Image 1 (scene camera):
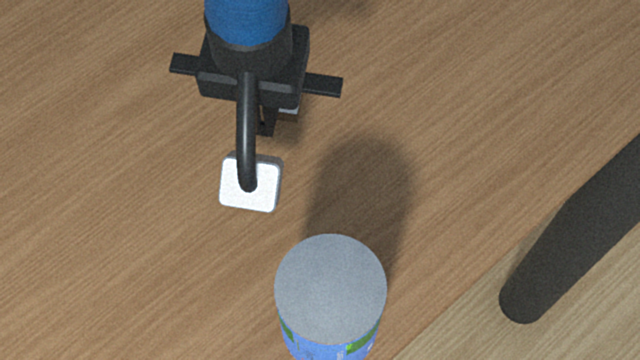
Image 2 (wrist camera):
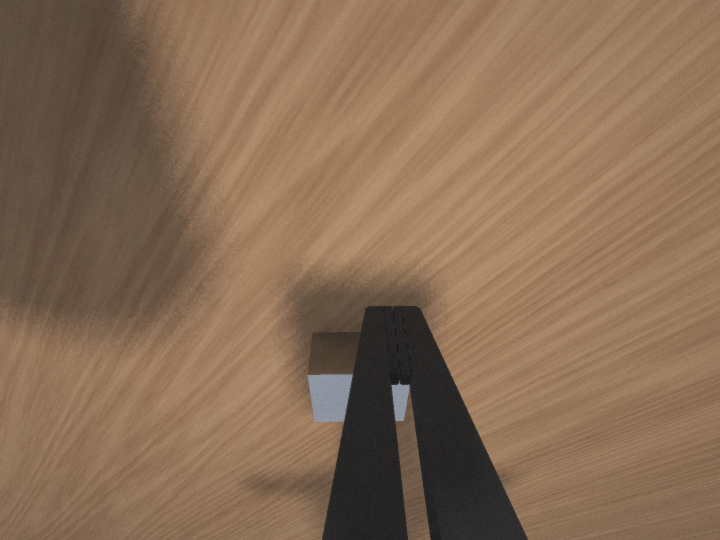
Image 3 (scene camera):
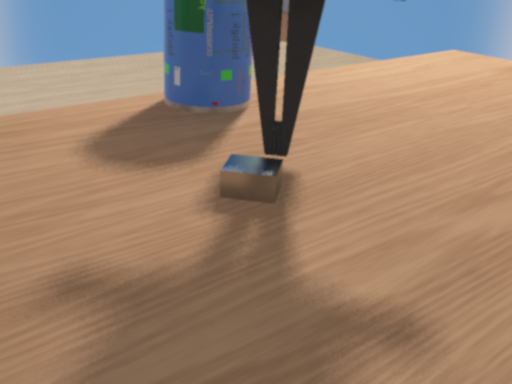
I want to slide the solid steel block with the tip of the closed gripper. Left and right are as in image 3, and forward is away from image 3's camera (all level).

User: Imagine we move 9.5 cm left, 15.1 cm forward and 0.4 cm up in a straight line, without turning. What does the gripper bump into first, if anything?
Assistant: The can
